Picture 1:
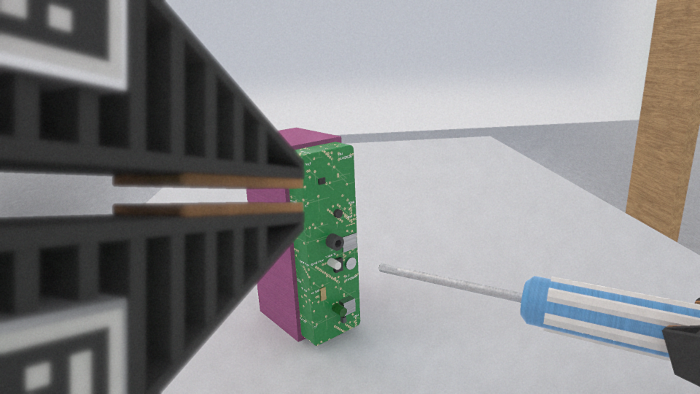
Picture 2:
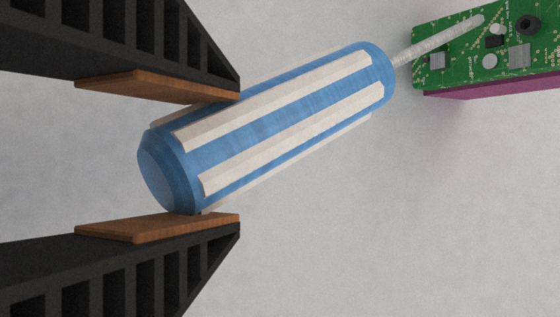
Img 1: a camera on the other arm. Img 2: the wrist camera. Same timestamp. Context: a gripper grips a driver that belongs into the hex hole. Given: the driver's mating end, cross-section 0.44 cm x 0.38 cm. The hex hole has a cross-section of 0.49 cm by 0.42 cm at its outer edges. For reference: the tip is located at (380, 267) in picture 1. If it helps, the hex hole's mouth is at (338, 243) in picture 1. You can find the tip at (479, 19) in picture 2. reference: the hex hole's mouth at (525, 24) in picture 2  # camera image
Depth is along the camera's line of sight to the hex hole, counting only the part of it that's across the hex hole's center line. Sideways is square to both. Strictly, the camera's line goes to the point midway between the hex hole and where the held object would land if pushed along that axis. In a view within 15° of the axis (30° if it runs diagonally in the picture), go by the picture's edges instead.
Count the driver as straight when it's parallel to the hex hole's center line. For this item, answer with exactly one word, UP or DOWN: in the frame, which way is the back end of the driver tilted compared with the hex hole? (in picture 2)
DOWN
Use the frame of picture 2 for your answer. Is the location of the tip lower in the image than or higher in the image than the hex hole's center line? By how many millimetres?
Lower, 3.8 mm
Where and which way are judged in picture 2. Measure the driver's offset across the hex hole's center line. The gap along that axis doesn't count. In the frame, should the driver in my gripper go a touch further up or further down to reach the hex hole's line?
up
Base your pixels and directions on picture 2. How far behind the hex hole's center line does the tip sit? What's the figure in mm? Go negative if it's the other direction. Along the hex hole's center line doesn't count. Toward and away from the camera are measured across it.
2.0
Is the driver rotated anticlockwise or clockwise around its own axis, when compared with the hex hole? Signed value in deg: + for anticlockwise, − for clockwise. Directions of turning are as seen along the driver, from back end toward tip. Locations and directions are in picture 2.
1
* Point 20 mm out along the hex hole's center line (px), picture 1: (361, 254)
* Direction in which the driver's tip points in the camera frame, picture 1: [-0.88, -0.13, 0.45]
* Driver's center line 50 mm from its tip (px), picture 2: (407, 55)
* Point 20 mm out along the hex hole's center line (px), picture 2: (503, 16)
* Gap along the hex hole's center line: 31.5 mm
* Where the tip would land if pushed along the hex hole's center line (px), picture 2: (516, 31)
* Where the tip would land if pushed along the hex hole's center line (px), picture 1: (341, 248)
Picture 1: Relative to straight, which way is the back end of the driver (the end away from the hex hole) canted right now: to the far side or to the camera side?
Far side
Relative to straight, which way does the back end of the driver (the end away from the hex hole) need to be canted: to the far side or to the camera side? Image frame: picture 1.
Camera side
